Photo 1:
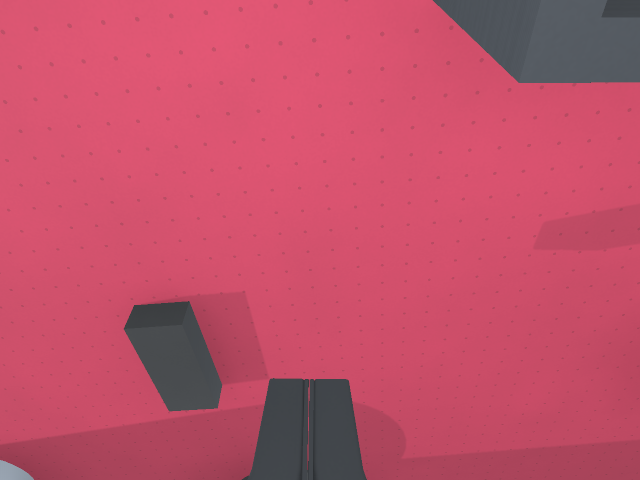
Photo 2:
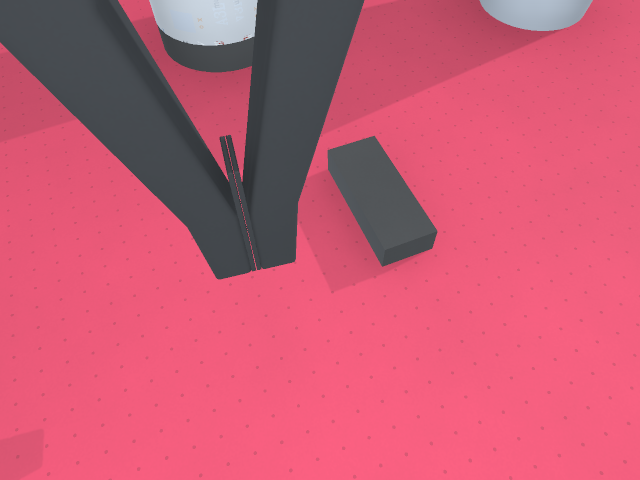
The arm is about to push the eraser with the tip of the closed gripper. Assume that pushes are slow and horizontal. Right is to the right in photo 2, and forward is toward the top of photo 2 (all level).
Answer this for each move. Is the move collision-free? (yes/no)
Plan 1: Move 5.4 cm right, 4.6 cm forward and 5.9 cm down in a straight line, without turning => no
